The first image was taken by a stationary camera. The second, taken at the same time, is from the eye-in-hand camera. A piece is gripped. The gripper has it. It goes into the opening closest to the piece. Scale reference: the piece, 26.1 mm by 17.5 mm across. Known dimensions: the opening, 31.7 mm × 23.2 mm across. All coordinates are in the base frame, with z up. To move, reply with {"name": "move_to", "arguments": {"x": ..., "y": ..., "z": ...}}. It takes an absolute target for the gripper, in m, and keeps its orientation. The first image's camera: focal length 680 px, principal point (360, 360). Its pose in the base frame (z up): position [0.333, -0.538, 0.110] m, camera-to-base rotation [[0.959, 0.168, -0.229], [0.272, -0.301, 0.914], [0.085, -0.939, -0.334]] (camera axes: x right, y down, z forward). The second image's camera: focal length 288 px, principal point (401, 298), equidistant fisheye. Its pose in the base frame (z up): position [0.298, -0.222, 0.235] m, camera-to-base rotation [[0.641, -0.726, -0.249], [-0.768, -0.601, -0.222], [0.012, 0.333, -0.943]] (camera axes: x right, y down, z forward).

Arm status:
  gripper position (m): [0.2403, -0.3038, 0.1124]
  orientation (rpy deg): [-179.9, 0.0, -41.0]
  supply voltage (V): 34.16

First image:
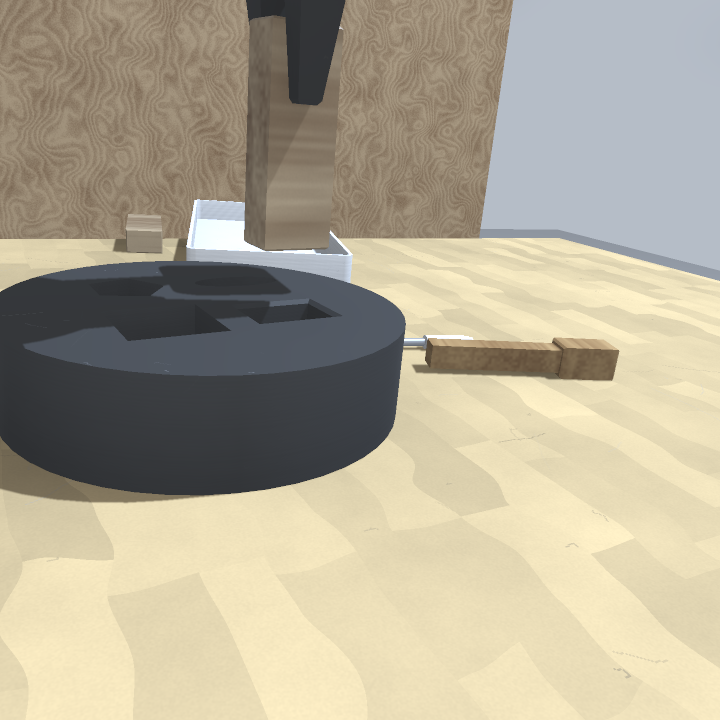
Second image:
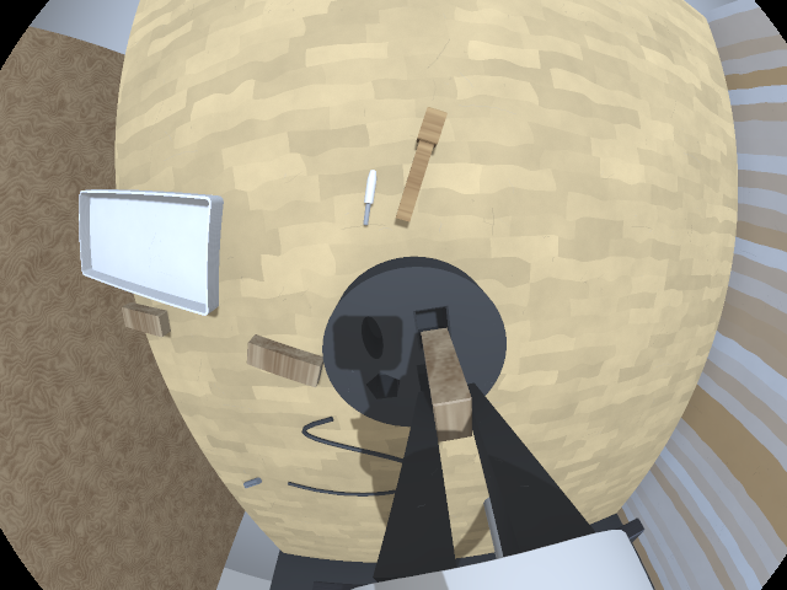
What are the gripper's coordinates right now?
[0.2403, -0.3038, 0.1124]
